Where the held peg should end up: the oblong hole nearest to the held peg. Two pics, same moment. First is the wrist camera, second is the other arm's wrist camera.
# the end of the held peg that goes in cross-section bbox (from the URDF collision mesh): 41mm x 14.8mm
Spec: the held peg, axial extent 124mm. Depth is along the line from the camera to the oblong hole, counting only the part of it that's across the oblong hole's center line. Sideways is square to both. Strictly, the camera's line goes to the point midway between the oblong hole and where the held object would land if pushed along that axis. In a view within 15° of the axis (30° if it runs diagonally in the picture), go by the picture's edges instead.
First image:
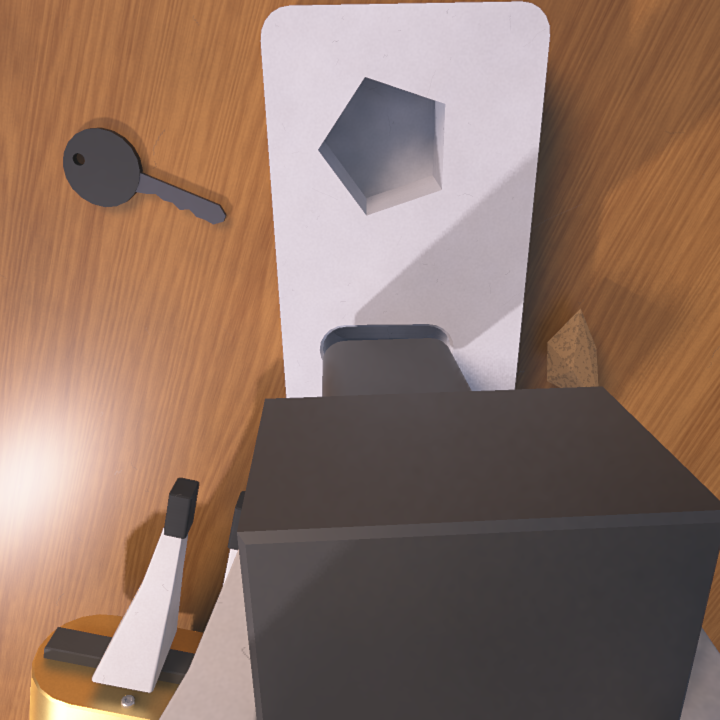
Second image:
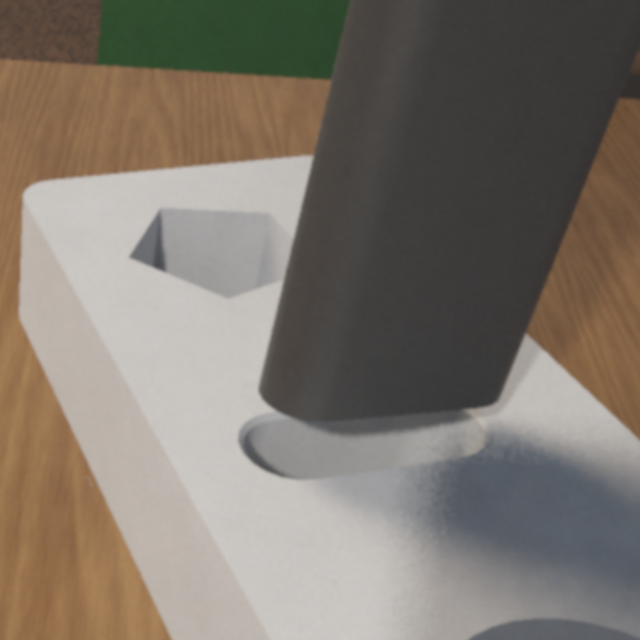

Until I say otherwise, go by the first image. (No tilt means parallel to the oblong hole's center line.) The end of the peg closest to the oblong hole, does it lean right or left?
It leans left.
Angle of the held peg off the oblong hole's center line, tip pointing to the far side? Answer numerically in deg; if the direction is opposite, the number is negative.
3
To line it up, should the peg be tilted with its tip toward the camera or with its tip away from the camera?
Tilt it 3° with its tip toward the camera.
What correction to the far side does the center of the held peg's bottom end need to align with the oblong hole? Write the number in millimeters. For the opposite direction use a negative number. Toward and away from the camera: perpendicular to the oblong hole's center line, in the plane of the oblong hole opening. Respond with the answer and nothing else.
-0.1
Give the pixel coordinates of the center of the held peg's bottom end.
(387, 361)
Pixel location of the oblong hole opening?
(386, 349)
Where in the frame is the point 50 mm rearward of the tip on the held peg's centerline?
(406, 437)
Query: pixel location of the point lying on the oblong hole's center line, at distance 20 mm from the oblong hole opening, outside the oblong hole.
(388, 376)
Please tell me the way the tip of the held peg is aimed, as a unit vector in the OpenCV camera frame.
[-0.05, -0.36, 0.93]
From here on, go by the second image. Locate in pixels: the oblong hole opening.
(366, 433)
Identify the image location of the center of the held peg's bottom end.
(380, 389)
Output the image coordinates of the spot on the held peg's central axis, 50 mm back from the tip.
(485, 61)
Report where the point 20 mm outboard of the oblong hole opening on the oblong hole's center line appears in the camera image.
(398, 329)
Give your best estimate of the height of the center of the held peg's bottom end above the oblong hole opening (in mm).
8.9 mm
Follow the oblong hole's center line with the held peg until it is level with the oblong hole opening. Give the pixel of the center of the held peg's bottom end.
(367, 434)
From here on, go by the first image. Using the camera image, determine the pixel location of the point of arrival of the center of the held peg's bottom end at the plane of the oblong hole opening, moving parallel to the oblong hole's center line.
(386, 350)
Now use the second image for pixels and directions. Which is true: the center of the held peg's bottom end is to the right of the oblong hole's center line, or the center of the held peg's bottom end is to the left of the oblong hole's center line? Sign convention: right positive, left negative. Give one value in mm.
0.1
